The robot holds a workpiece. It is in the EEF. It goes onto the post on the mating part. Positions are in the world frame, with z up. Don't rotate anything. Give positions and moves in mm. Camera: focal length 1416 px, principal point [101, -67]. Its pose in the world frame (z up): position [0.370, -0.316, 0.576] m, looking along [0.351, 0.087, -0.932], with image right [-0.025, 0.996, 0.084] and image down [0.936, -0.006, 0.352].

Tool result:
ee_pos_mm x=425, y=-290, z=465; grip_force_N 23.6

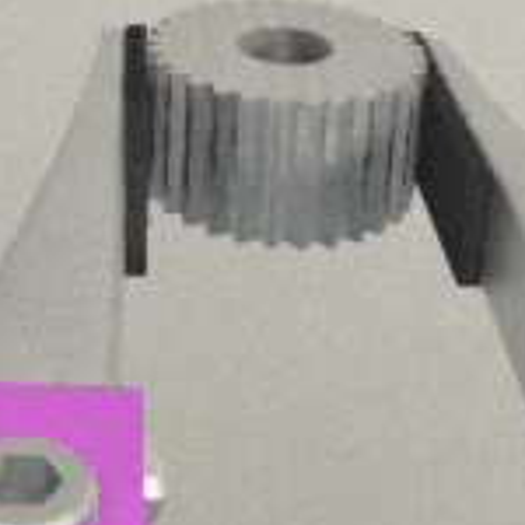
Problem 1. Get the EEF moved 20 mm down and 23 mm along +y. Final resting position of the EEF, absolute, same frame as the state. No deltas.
x=425, y=-267, z=445
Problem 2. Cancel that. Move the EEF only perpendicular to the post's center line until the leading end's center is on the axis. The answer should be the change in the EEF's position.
x=0, y=0, z=2
